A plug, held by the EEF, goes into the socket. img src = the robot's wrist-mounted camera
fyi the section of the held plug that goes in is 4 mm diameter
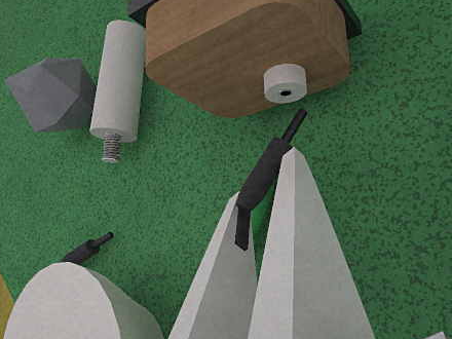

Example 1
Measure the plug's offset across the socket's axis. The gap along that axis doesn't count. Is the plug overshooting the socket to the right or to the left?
right
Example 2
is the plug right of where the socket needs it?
yes
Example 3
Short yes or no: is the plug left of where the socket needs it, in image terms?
No
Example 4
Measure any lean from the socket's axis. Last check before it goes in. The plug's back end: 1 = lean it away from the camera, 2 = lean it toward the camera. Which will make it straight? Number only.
1
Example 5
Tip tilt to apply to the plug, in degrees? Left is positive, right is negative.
+32°
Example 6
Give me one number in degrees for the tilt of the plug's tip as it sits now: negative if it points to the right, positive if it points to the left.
-32°
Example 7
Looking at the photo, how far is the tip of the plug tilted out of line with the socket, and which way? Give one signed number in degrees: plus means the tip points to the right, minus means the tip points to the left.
32°
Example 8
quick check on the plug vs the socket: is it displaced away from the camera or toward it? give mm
away from the camera, 10.7 mm
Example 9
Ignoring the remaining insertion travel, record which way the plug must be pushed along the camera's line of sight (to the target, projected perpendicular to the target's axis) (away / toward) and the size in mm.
Toward, 10.7 mm
